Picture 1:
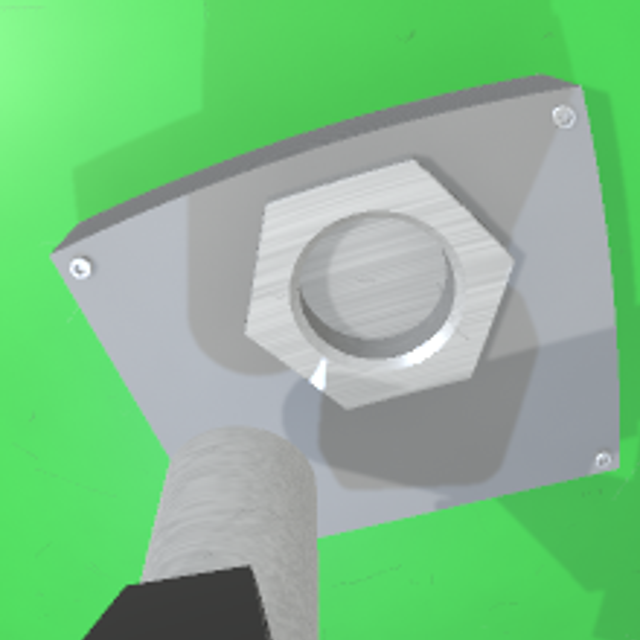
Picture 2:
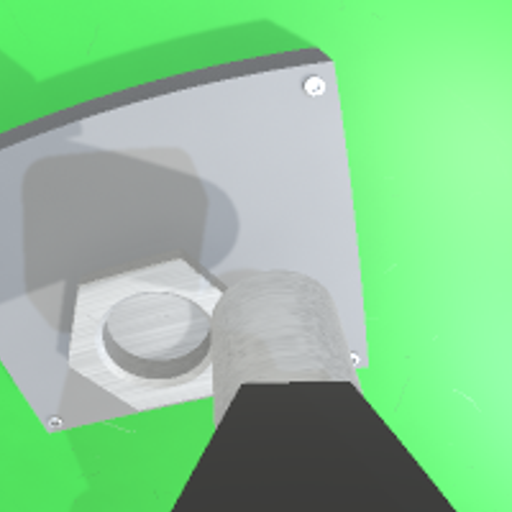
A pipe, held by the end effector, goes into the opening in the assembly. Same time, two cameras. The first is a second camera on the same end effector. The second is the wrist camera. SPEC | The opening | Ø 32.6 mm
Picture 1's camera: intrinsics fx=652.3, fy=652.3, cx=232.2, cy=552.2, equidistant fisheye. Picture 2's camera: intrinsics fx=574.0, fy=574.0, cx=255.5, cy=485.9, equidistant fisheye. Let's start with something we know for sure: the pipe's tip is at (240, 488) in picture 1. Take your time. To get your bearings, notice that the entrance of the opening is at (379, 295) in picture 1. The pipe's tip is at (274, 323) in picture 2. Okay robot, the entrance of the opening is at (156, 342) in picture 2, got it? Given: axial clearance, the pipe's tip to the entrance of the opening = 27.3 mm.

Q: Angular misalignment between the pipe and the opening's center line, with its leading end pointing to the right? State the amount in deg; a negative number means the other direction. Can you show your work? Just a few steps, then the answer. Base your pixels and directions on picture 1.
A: Leading end at (240, 488)
10 mm back along its center line: (237, 522)
If it were straight, that would be at (237, 523)
The difference has a component of 0.1 px to the left
At about 5.38 px/mm, that's 0.1 / 5.38 = 0.0 mm
Its back end leans asin(0.0 / 10) = 0° that way
Answer: 0

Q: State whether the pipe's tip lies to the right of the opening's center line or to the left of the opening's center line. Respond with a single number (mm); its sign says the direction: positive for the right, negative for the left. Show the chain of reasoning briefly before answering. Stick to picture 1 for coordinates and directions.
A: Leading end at (240, 488), opening at (379, 295)
Gap along the axis ≈ 27.3 mm
Pushed straight in, it lands at (248, 410)
Its miss has a component of 135.3 px to the left
Scale that way ≈ 4.68 px/mm
Offset = 135.3 / 4.68 = 28.9 mm
Answer: -28.9

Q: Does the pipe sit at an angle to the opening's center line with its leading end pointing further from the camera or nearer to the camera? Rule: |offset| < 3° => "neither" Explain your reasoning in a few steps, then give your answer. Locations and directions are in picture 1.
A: If it were straight, the pipe would be seen about 41° from end-on
It's seen about 40° from end-on
Its back end leans 41 - 40 = 1° nearer to the camera, so its leading end points further from the camera
Answer: neither

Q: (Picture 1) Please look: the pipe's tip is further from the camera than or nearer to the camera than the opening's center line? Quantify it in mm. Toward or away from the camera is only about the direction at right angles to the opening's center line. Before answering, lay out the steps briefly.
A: Picture 1: leading end at (240, 488), opening at (379, 295)
Picture 2: leading end at (274, 323), opening at (156, 342)
Let g be the gap along the axis, d the offset away from picture 1's camera, and s the offset to the right in picture 1
s ≈ -28.9 mm
In picture 1 it looks 28.9 mm out along the axis: 0.42 g + 0.88 d + 0.23 s = 28.9
In picture 2 it looks -6.5 mm out along the axis: 0.62 g - 0.78 d + 0.06 s = -6.5
Solving: g = 26.9 mm, d = 27.5 mm
Answer: 27.5 mm further

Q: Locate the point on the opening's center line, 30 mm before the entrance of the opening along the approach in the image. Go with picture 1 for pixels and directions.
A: (398, 369)

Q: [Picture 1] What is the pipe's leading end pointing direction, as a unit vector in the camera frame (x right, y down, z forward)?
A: [0.08, -0.71, 0.70]

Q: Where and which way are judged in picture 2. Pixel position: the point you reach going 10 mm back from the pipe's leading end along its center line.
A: (279, 351)

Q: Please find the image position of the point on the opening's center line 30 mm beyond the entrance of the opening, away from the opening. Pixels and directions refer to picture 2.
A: (151, 415)

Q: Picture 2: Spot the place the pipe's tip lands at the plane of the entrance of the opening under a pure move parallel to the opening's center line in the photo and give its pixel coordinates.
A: (264, 264)

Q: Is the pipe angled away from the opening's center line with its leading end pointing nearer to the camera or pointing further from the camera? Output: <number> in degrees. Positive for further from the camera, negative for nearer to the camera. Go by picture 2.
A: -1
